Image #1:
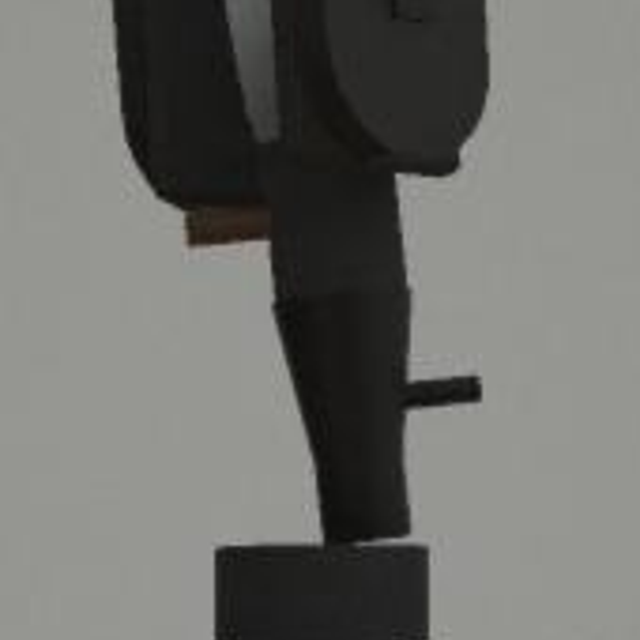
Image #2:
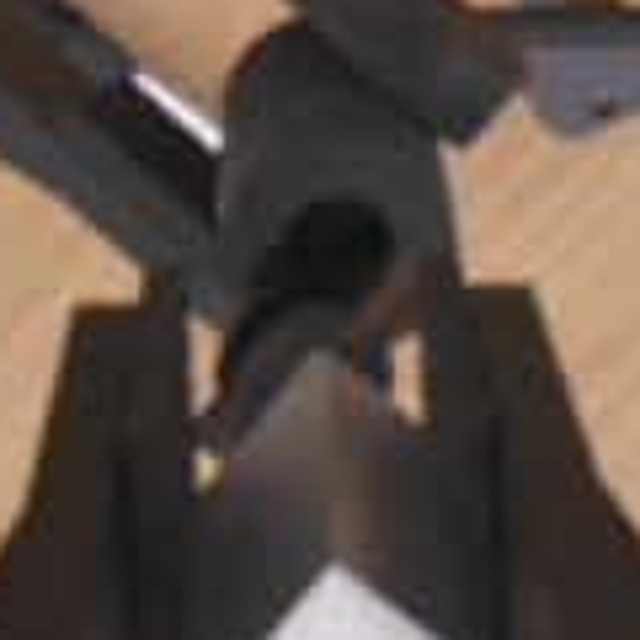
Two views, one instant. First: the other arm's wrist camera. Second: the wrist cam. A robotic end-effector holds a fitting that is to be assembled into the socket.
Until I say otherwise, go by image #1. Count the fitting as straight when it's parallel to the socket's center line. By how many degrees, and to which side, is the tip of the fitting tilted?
5° to the right
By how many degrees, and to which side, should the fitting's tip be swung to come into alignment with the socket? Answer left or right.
5 degrees, left
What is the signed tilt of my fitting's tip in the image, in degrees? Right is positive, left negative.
5°
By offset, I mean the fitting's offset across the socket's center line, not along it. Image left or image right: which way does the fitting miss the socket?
Image right
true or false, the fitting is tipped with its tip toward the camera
false
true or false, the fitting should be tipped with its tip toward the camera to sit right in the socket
true
